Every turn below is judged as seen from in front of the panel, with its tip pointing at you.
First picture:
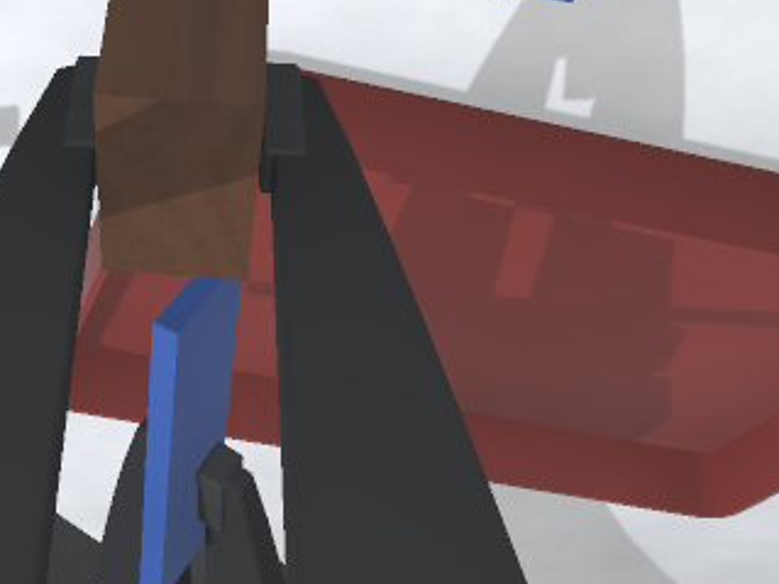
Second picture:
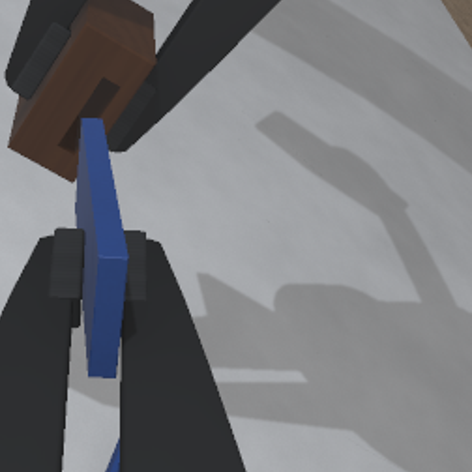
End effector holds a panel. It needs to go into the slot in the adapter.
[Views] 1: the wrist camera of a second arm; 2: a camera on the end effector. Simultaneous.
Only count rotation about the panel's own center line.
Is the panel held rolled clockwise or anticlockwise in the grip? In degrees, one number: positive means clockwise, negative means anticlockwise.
-2
